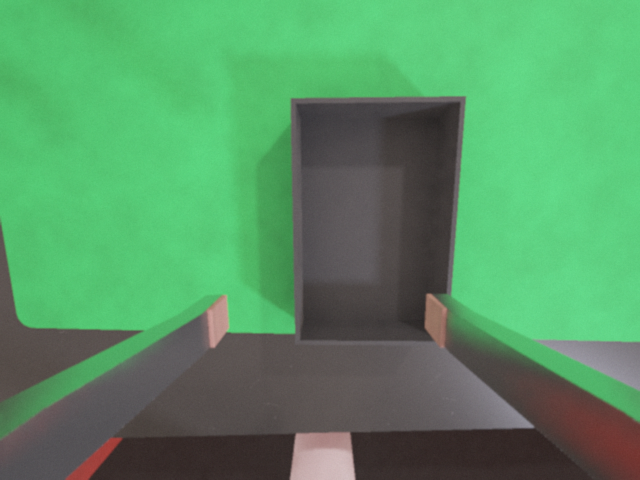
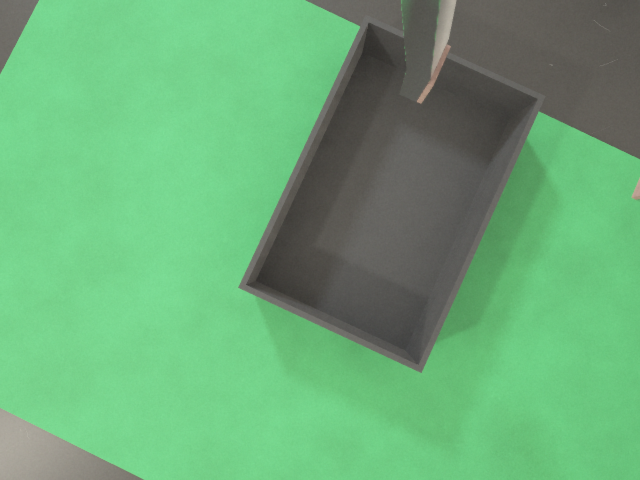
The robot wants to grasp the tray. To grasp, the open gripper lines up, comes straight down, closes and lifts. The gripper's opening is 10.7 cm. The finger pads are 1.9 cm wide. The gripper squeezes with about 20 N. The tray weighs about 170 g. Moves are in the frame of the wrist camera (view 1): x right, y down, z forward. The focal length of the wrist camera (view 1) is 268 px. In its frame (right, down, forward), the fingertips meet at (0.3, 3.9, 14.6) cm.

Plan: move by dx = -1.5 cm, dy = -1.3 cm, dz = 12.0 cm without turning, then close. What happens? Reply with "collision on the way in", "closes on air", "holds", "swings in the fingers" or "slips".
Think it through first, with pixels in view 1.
Open fingertips: (254, 266) and (362, 265)
Their height above the table: 0.8 cm
Way in: clear.
The fingers overlap it by 3.7 cm from their tips.
Width at the pads: 0.3 cm
Once gripped, the pads press on it head-on.
Weight: about 170 g
Center of mass: (368, 226), 7.7 cm horizontally from the middle of where it's gripped
The pads can hold that.
Answer: holds
